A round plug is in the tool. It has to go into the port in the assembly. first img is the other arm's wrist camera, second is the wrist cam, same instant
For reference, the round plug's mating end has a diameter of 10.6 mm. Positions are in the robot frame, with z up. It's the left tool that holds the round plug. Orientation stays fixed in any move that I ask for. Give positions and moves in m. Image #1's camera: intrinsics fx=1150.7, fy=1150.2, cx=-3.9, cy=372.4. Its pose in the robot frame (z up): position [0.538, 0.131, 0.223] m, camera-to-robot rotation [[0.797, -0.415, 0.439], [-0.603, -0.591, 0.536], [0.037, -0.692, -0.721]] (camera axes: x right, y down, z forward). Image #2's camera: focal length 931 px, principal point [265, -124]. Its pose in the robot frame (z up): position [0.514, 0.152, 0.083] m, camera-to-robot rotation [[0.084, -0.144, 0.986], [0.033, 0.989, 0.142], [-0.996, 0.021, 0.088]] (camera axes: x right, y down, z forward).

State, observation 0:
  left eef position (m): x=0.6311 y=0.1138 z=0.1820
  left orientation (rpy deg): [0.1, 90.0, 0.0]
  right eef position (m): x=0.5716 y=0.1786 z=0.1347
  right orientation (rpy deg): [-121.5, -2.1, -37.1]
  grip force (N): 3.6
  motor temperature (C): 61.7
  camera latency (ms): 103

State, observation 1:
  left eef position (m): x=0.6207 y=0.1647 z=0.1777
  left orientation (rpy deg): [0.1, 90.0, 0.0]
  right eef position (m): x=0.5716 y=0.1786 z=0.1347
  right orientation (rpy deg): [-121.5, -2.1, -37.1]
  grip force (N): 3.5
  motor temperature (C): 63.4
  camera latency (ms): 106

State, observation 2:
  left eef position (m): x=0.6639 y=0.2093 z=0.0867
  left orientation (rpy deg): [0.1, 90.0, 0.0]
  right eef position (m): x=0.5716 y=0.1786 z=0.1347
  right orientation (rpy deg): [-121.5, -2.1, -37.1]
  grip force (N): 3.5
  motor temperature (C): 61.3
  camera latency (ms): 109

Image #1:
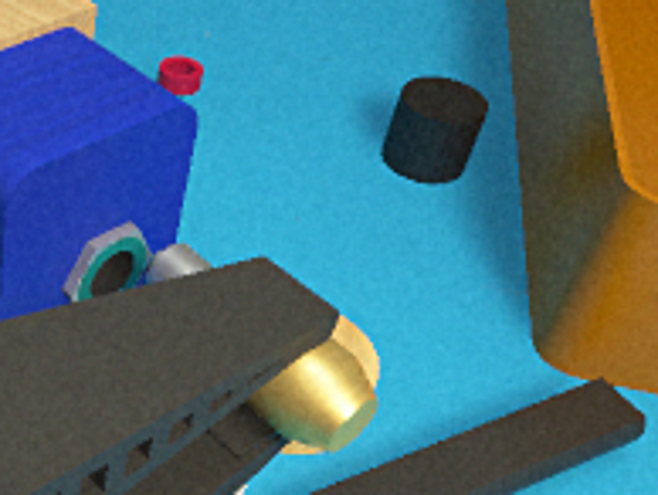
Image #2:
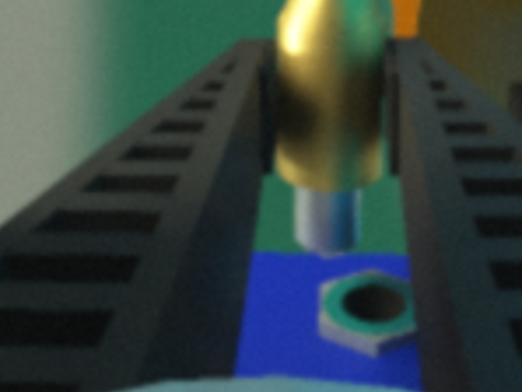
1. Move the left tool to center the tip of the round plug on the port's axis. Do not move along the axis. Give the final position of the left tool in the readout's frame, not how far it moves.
x=0.6605 y=0.2093 z=0.0791

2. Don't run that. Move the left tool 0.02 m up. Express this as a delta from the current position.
x=0.0000 y=0.0000 z=0.0200

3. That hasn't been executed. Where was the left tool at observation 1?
x=0.6207 y=0.1647 z=0.1777
